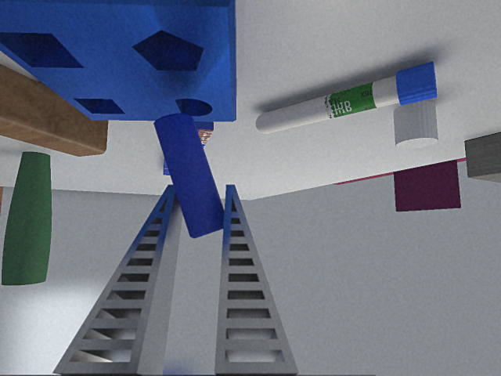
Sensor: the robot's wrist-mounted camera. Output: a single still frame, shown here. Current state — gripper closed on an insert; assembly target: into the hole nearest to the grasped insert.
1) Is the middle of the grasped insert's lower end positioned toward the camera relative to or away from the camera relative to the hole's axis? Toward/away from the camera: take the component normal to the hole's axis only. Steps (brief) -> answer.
Leading end at (170, 122), hole at (191, 108)
Gap along the axis ≈ 10.4 mm
Pushed straight in, it lands at (171, 100)
Its miss has a component of 6.2 px toward the camera
Scale that way ≈ 0.93 px/mm
Offset = 6.2 / 0.93 = 6.7 mm
Answer: toward
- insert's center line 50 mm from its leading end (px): (207, 233)
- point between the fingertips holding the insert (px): (203, 196)
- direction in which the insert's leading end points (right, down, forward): [-0.33, -0.94, 0.10]
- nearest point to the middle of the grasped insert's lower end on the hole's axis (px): (190, 129)
